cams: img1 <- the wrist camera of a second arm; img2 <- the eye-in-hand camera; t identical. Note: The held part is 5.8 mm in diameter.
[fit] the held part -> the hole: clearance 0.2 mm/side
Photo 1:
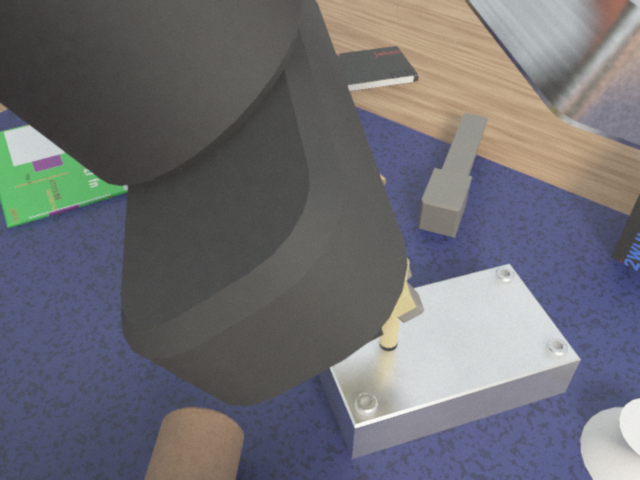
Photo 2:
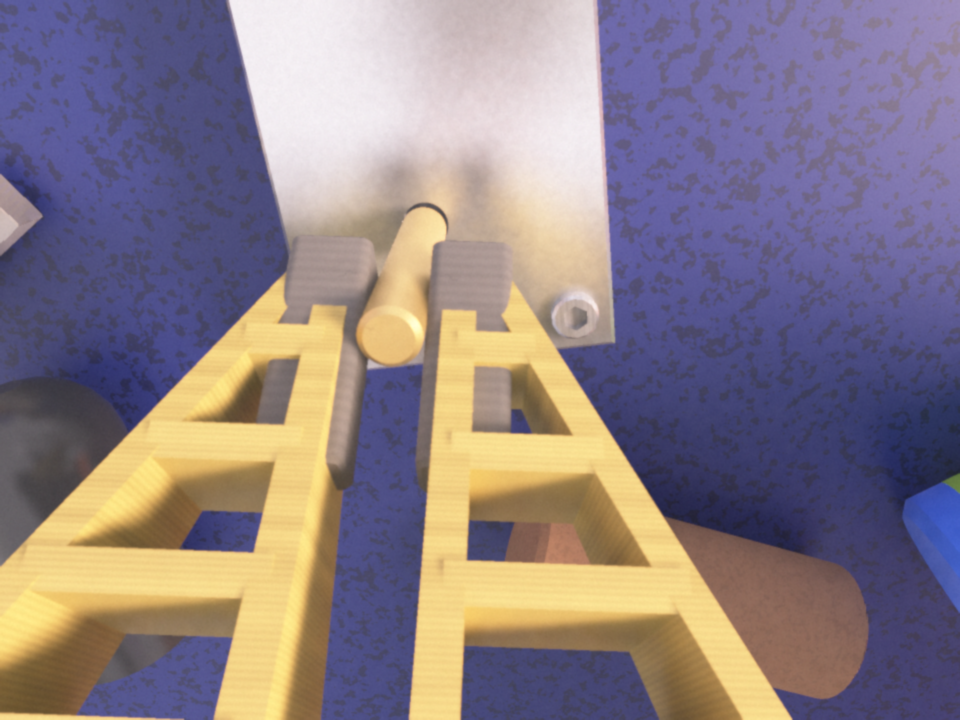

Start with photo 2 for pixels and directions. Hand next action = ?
It's lined up and straight, so push it straight in.
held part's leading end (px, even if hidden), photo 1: (387, 341)
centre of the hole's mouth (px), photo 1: (388, 343)
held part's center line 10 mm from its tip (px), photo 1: (390, 321)
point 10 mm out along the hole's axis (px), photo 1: (390, 323)
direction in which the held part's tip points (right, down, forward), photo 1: [-0.01, 0.72, 0.70]
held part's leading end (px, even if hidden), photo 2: (424, 228)
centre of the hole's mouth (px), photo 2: (425, 225)
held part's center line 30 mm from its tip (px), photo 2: (398, 310)
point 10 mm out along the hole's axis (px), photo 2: (419, 246)
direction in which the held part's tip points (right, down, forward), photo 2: [0.01, -0.42, 0.91]
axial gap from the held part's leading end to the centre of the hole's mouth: 1.1 mm
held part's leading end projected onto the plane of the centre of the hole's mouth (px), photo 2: (425, 226)
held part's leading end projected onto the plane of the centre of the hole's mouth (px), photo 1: (387, 343)

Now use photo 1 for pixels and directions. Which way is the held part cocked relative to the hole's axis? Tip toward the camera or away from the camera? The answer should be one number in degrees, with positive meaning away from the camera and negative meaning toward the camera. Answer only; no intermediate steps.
-0.2
